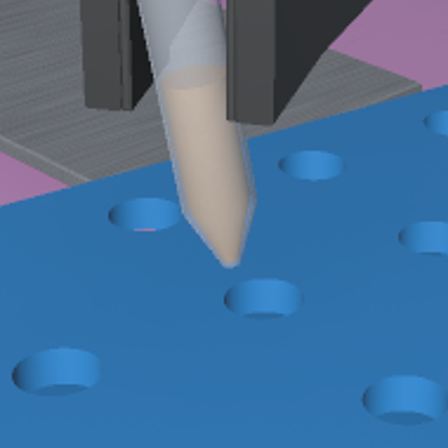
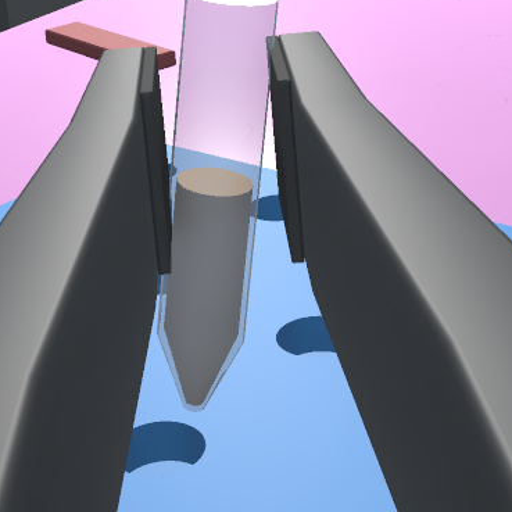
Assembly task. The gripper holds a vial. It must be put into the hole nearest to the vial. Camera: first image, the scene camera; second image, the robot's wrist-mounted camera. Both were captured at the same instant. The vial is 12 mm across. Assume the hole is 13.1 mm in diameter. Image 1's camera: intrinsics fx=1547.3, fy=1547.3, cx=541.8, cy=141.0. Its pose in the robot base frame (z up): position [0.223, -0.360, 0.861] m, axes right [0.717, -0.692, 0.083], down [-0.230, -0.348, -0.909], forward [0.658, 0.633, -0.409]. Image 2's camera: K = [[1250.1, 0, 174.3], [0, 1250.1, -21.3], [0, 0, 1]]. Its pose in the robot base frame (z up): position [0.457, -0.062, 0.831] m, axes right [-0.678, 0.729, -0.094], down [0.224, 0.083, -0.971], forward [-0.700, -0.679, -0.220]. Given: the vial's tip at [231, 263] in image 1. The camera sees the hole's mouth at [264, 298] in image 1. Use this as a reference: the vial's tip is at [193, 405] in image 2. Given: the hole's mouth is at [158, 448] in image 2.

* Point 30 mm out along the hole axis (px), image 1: [266, 132]
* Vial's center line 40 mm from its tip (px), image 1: [185, 33]
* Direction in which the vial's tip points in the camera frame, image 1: [0.09, 0.91, 0.41]
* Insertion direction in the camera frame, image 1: [-0.08, 0.91, 0.41]
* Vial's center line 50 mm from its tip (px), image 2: [226, 57]
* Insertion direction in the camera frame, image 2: [0.09, 0.97, 0.22]
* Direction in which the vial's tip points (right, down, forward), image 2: [-0.08, 0.97, 0.21]
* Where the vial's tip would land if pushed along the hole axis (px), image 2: [197, 444]
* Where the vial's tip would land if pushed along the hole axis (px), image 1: [231, 295]

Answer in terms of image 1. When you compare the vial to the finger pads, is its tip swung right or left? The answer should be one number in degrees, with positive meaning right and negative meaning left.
10.0

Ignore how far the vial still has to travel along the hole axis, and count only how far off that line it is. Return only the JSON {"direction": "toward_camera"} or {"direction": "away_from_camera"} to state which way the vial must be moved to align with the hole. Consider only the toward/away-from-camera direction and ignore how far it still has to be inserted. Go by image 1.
{"direction": "toward_camera"}

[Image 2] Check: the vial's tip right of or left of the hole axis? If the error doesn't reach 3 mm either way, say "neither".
Right
